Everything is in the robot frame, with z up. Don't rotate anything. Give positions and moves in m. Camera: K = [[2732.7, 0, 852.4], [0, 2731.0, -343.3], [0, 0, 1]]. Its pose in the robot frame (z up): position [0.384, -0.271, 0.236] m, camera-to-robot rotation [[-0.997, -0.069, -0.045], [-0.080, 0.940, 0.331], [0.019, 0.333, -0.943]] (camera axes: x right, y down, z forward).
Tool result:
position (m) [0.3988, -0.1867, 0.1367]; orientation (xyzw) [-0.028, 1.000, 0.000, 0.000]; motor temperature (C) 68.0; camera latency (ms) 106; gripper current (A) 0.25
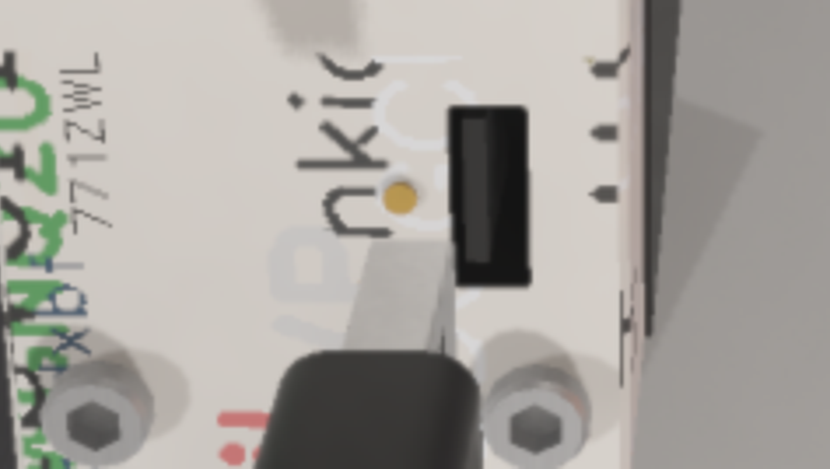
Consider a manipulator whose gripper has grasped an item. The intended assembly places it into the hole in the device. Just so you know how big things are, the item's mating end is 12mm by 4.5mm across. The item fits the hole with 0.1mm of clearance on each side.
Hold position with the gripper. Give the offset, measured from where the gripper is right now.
[0.0000, 0.0000, 0.0000]
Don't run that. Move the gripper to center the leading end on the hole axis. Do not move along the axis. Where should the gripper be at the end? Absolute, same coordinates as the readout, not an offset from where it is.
[0.3960, -0.1887, 0.1367]
